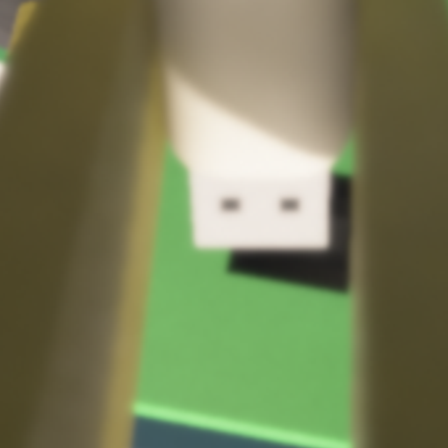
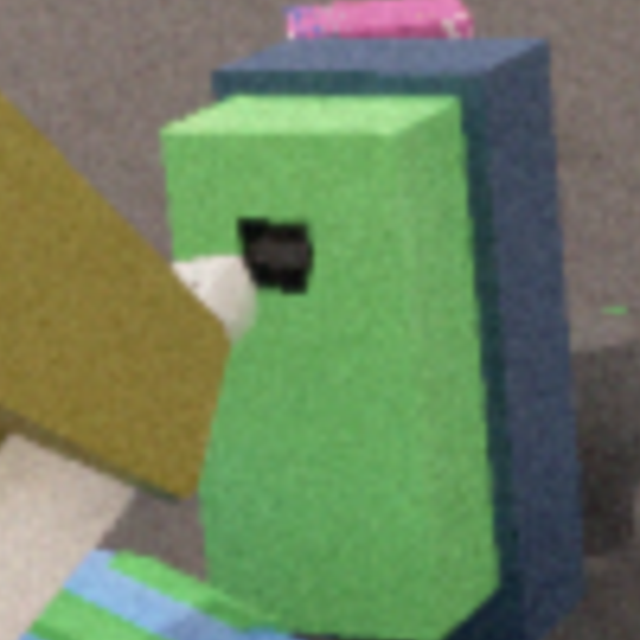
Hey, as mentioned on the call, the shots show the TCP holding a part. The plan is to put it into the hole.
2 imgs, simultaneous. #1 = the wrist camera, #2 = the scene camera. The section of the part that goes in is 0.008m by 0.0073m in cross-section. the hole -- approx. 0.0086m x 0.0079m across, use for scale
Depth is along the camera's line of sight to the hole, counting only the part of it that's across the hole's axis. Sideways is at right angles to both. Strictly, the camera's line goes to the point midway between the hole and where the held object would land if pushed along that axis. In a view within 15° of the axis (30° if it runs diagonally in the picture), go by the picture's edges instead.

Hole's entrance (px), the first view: (299, 225)
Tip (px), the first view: (263, 194)
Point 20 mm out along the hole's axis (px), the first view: (244, 175)
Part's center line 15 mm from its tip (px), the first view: (260, 72)
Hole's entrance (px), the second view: (276, 256)
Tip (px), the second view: (223, 287)
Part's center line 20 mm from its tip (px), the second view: (122, 407)
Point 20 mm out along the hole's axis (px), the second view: (184, 307)
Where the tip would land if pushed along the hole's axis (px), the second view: (278, 256)
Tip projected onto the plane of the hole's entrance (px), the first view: (295, 224)

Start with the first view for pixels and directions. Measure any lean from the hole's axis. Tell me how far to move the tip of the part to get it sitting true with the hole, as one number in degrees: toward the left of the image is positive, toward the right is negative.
-8°

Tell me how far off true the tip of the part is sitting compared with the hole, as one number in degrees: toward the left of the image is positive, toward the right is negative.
8°

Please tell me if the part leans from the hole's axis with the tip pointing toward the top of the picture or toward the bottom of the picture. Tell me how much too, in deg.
18° down

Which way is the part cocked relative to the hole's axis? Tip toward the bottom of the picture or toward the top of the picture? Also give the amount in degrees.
18° down

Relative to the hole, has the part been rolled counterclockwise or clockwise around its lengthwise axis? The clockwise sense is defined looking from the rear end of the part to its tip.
Counterclockwise

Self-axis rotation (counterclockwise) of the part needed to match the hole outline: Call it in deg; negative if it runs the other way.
-12

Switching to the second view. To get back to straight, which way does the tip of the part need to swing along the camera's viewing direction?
Away from the camera

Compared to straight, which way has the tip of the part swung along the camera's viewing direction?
Toward the camera

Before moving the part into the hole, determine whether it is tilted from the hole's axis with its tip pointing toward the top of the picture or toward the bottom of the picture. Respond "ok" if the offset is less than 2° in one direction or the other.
Up

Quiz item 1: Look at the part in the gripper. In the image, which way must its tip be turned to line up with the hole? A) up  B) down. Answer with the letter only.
B
